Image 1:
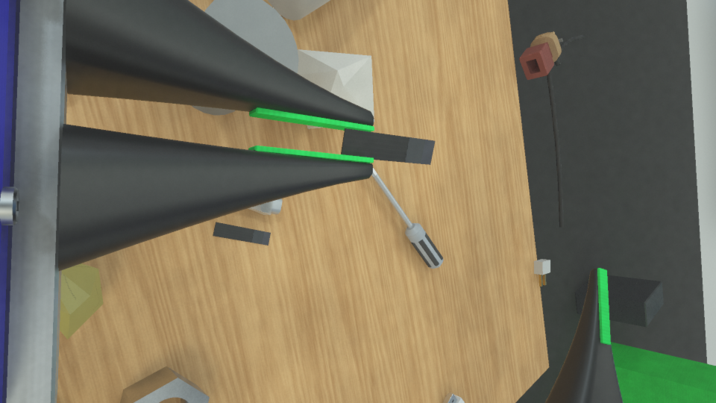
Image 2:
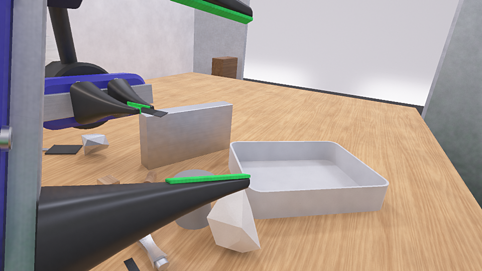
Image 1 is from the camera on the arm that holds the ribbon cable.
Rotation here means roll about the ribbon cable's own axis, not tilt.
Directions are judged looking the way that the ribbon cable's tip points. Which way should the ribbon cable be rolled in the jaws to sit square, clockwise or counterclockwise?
counterclockwise
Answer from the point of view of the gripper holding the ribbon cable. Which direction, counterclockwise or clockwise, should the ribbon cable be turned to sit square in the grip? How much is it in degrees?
counterclockwise, 15°
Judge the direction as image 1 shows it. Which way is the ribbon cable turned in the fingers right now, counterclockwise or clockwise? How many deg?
clockwise, 15°
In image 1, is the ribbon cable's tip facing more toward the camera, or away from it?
away
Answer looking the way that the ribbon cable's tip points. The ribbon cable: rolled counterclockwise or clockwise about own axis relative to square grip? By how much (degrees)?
clockwise, 15°
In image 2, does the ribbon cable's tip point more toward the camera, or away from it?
toward
